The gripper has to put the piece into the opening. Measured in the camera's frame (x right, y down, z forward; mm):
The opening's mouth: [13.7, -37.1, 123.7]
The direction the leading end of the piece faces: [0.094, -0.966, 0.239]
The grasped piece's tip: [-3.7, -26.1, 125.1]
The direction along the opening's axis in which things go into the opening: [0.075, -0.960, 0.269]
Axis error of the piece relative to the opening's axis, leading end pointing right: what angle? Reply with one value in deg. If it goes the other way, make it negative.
+1.1

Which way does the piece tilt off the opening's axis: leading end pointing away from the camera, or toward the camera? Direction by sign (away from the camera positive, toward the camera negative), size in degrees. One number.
-1.8

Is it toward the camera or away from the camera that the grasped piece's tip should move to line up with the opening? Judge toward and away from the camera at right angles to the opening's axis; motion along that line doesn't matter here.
Toward

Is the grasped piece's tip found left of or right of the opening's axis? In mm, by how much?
Left, 16.6 mm
